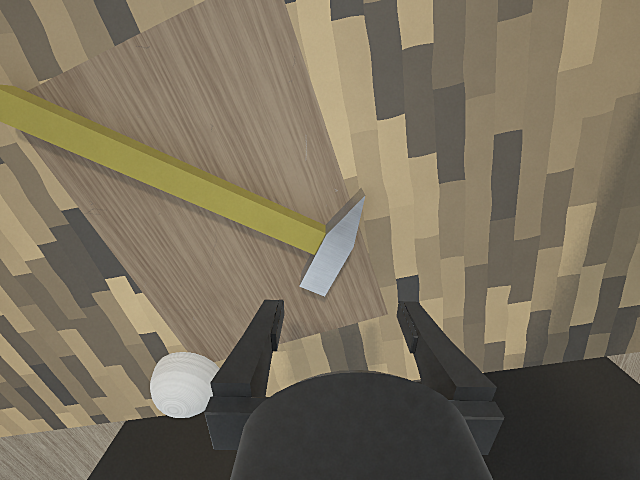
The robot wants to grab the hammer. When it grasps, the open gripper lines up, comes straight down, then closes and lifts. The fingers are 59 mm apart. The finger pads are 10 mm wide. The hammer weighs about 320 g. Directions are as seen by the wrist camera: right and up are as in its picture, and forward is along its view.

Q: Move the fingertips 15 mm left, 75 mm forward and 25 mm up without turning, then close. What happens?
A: It's held firmly, and lifts cleanly.

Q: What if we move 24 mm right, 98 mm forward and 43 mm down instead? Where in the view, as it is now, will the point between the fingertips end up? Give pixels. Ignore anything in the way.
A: [359, 329]

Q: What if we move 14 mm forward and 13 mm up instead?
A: [338, 278]

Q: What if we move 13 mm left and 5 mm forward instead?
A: [315, 305]

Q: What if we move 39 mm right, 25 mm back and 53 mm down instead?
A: [436, 445]

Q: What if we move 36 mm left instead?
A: [271, 307]

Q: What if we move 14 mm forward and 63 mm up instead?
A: [338, 191]

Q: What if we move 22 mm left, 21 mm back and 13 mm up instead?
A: [295, 290]

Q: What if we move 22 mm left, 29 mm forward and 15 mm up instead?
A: [302, 271]
